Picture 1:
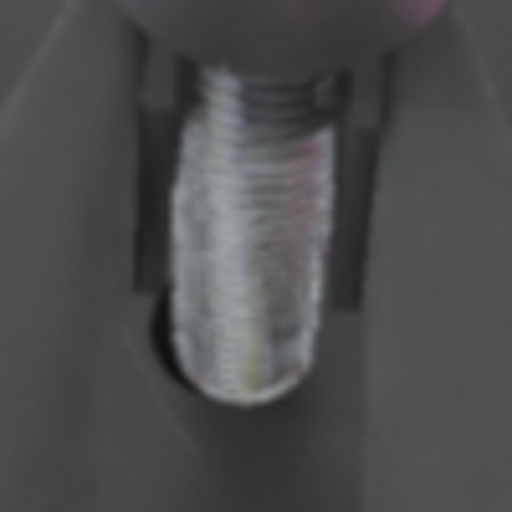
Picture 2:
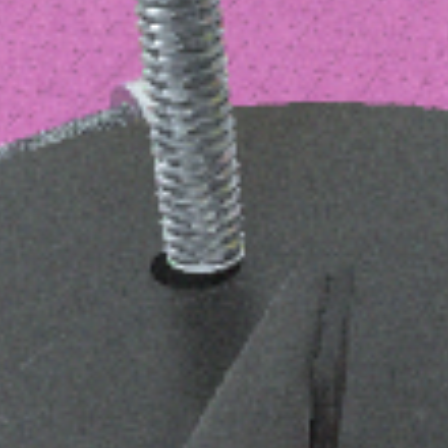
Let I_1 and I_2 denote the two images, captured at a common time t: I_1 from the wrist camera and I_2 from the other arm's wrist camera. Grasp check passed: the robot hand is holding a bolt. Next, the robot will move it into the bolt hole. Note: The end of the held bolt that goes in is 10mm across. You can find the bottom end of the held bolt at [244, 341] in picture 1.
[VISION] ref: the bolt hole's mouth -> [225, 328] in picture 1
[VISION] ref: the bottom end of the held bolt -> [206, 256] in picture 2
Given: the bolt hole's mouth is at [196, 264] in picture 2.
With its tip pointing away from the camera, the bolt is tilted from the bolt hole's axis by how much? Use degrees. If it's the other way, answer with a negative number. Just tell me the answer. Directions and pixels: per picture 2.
-2
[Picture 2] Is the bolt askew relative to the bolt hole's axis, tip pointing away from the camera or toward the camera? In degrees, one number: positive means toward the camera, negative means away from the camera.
2
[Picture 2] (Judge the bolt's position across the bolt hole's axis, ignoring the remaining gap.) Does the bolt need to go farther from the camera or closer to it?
Closer to the camera, by 1.2 mm.
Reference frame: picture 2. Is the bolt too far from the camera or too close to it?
Too far from the camera, by 1.2 mm.
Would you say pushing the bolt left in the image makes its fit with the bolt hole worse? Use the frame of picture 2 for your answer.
No
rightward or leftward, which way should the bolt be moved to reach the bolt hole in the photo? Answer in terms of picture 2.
leftward
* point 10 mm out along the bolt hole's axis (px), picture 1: [223, 272]
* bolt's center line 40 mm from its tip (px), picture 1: [265, 76]
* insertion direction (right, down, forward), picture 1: [-0.02, 0.52, 0.86]
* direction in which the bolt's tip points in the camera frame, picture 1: [-0.06, 0.51, 0.86]
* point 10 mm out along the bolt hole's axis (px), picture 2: [187, 192]
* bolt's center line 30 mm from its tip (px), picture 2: [179, 22]
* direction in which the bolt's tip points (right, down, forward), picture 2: [0.02, 0.85, 0.52]
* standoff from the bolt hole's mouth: 0.3 mm
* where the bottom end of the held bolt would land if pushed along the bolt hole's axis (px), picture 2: [206, 258]
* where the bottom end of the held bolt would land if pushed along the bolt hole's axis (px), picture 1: [244, 343]
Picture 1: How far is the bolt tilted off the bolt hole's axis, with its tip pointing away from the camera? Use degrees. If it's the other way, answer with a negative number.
0
